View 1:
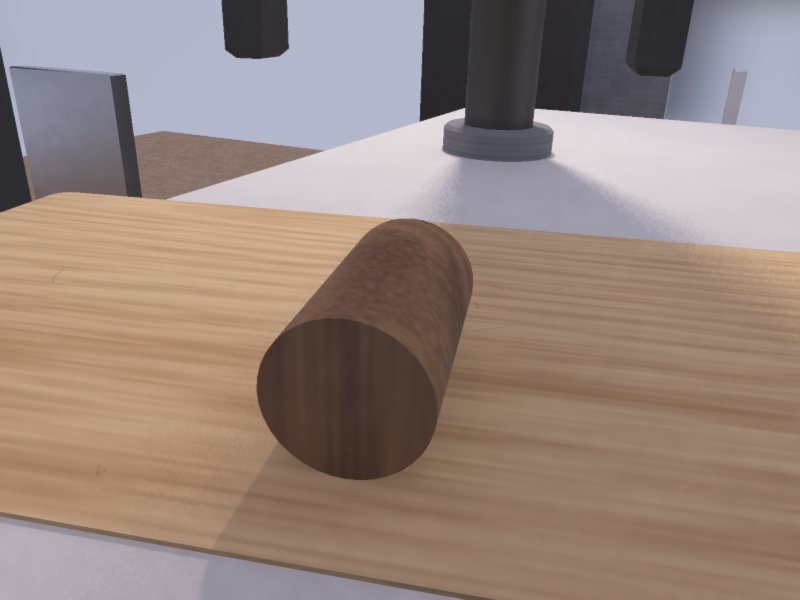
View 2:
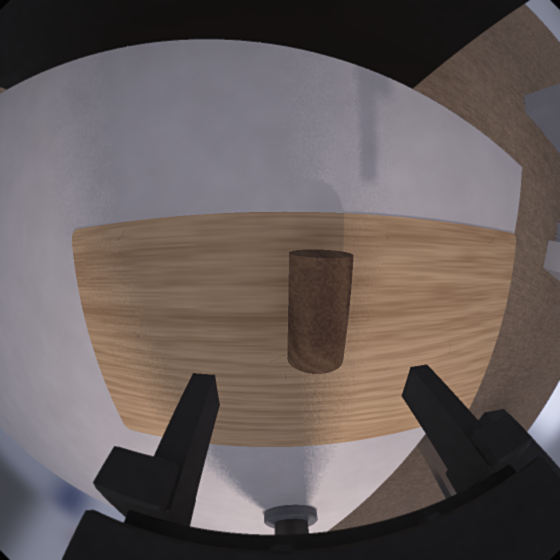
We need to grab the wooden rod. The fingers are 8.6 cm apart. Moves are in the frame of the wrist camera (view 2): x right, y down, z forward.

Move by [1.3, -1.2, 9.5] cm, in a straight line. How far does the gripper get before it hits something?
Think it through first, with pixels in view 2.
Path of the gripper's tip: [317, 388] to [316, 323]
Height above the table: 8.8 cm to -0.7 cm
After 9.1 cm, a finger hits the table at [377, 316].
Answer: About 9.1 cm
